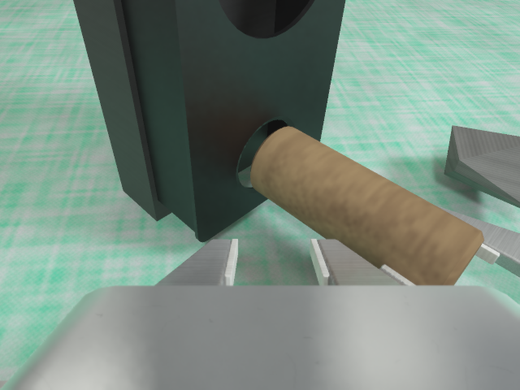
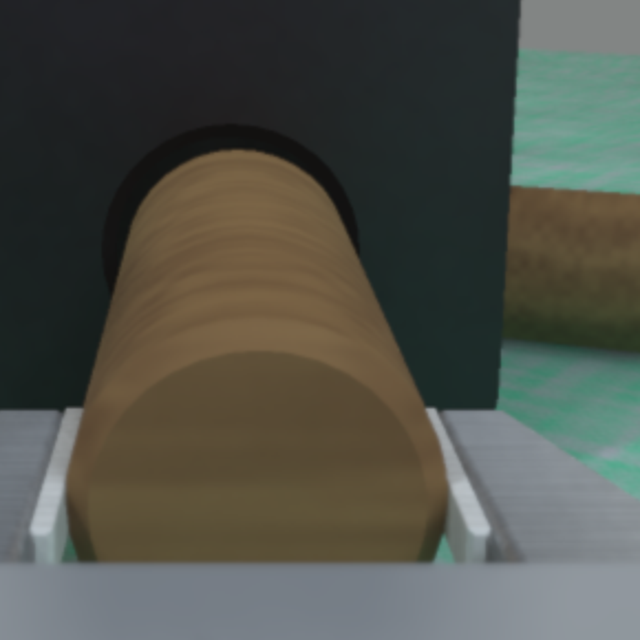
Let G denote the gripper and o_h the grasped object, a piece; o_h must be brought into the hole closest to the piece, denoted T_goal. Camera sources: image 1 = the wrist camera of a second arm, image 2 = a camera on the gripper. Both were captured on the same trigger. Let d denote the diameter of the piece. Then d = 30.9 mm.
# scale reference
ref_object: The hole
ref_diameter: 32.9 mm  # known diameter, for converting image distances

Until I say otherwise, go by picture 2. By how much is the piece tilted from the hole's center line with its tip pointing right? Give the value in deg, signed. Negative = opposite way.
0
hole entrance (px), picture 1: [267, 156]
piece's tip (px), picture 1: [272, 157]
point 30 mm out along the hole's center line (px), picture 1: [322, 190]
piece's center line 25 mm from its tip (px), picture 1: [318, 186]
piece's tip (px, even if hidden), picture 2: [236, 256]
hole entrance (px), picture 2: [230, 252]
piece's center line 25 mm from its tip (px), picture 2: [240, 305]
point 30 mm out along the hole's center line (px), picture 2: [234, 311]
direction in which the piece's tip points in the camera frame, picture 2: [0.00, -0.24, 0.97]
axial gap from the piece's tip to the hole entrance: 2.3 mm
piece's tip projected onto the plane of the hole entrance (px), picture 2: [236, 252]
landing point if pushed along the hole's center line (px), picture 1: [268, 155]
